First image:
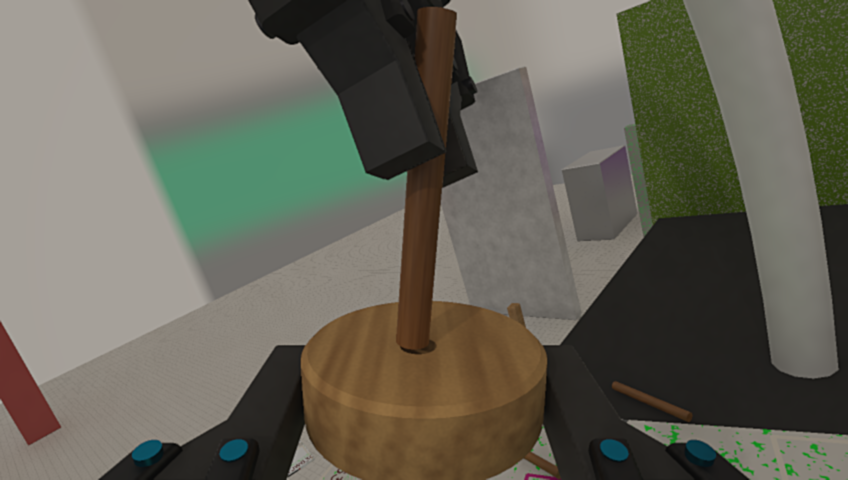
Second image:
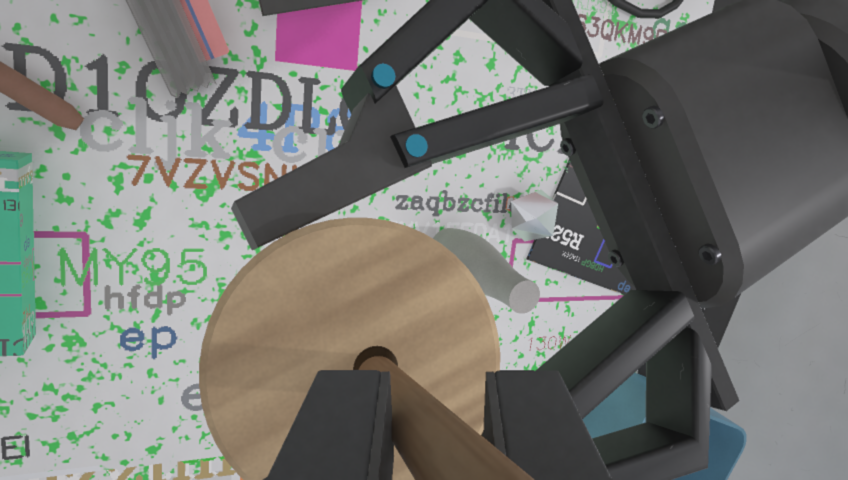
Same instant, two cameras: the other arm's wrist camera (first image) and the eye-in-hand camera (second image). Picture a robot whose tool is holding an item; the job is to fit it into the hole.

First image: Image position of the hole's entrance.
(418, 345)
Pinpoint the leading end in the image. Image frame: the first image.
(412, 341)
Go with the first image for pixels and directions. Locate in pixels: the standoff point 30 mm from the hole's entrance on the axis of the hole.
(417, 215)
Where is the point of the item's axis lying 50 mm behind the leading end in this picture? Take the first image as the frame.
(429, 114)
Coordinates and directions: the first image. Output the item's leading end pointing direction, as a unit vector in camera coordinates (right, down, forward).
[-0.08, 0.97, 0.24]
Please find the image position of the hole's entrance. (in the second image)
(375, 368)
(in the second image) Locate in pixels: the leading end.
(377, 377)
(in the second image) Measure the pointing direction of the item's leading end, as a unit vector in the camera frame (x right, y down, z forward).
[-0.21, 0.07, 0.97]
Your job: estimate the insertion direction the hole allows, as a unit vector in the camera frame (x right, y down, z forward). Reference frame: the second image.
[-0.23, -0.01, 0.97]
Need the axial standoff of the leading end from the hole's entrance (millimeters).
0.9 mm
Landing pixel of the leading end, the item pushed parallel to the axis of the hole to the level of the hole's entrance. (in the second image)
(376, 376)
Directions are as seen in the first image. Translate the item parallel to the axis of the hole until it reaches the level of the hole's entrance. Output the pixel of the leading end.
(412, 344)
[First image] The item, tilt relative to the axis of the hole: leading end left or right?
left
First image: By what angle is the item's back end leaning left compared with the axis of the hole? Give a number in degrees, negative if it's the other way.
-4
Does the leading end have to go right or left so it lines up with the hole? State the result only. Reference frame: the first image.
right
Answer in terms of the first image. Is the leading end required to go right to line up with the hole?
yes
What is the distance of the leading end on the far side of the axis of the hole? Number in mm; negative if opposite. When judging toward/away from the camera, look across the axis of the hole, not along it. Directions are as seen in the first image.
0.5
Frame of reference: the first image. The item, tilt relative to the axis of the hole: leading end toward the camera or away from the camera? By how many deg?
away, 2°
